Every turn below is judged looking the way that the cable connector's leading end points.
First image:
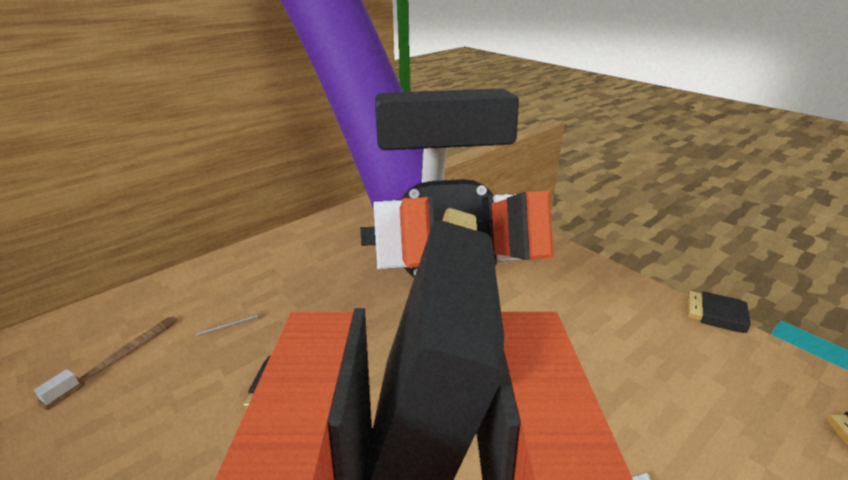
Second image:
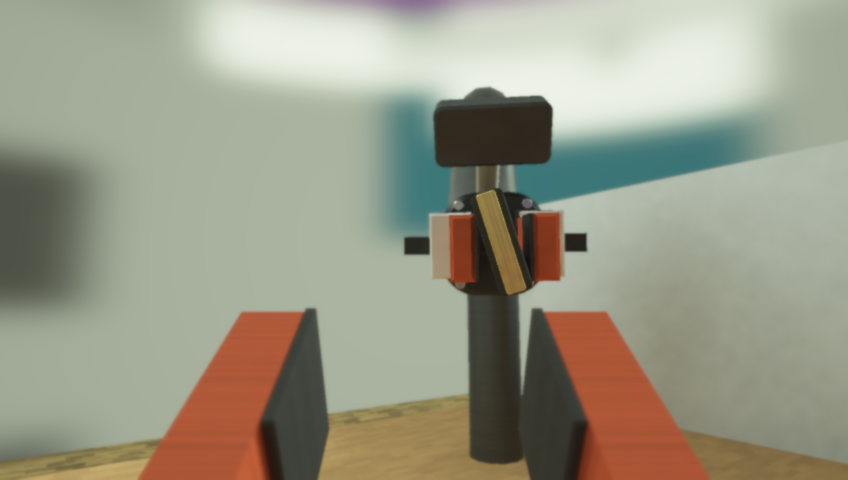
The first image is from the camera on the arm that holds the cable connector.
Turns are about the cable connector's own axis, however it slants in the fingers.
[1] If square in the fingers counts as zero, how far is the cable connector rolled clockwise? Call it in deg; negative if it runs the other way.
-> 16.4
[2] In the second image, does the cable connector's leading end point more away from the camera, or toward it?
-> toward
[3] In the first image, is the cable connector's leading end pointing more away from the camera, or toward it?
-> away
